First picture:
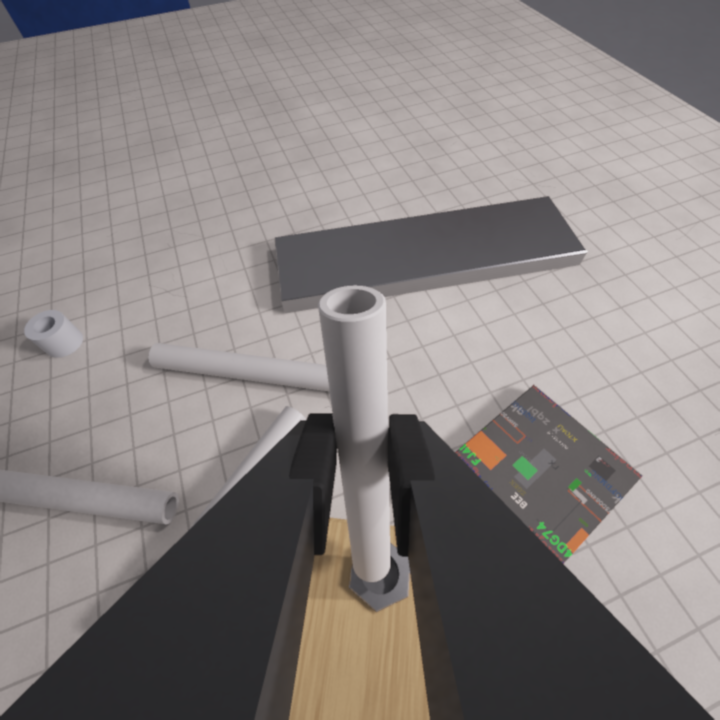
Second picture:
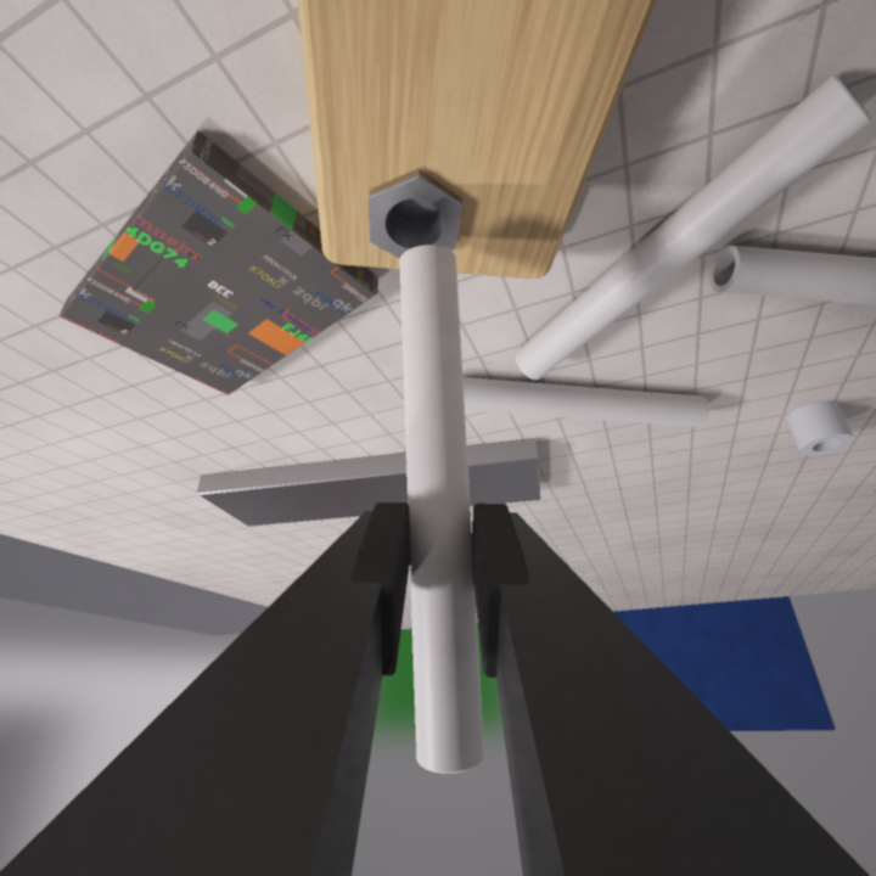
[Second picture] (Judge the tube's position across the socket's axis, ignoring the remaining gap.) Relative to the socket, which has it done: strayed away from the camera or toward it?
away

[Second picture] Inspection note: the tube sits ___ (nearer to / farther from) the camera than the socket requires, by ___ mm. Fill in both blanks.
Farther from, 2.4 mm

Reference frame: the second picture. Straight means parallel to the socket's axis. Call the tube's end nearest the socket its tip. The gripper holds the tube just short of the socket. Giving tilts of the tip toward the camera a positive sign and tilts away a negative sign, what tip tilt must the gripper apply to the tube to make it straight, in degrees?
-19.2°

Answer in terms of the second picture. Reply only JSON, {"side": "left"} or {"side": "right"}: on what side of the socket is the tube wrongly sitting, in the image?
{"side": "right"}

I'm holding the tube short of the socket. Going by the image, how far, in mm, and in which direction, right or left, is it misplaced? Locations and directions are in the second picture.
3.3 mm, right

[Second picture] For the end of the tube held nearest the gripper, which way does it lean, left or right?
right

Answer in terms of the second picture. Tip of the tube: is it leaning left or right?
Left.

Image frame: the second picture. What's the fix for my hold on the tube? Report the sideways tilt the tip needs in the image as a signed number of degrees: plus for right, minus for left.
2.2°
